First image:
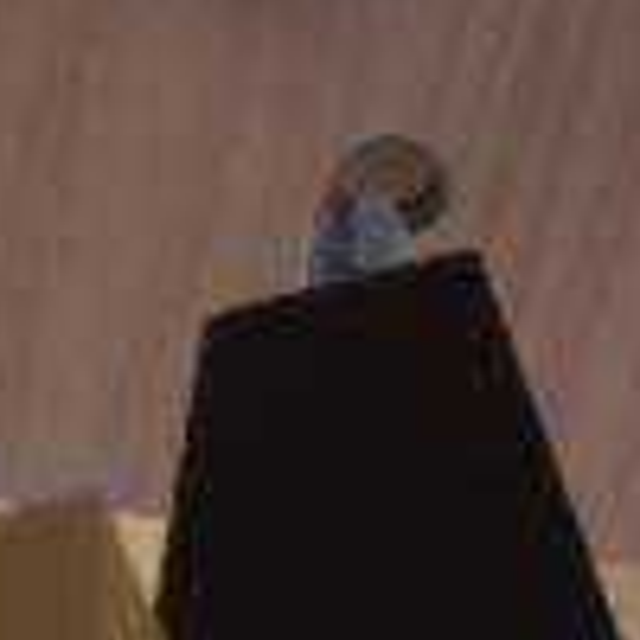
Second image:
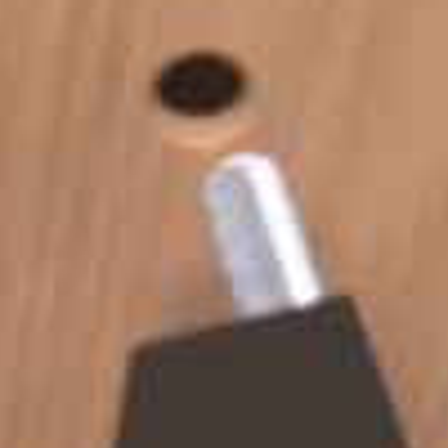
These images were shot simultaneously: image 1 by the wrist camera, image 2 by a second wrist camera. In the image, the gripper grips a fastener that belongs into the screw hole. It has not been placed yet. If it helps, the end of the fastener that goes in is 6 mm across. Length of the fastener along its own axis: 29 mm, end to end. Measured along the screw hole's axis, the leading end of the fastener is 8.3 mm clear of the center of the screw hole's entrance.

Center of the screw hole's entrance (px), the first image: (388, 187)
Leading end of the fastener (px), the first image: (356, 232)
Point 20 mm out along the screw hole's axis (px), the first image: (415, 381)
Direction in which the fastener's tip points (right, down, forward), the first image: [0.11, -0.49, 0.86]
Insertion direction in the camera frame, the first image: [-0.01, -0.60, 0.80]
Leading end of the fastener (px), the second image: (244, 185)
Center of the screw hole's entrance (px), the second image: (201, 99)
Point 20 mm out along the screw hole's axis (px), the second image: (218, 249)
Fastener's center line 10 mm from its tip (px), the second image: (271, 276)
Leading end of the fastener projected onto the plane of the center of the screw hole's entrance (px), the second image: (236, 126)
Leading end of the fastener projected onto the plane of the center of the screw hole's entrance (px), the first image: (347, 157)
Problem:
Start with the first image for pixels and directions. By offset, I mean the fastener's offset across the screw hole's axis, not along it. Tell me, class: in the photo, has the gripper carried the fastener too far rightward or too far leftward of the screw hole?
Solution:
It has carried it too far leftward.
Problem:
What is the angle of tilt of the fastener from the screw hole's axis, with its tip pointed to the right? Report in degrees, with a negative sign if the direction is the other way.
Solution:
+6
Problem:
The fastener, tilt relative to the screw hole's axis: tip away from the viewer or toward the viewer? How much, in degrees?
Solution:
8° away
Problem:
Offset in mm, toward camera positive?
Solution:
2.7 mm
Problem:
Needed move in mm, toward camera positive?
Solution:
-2.7 mm
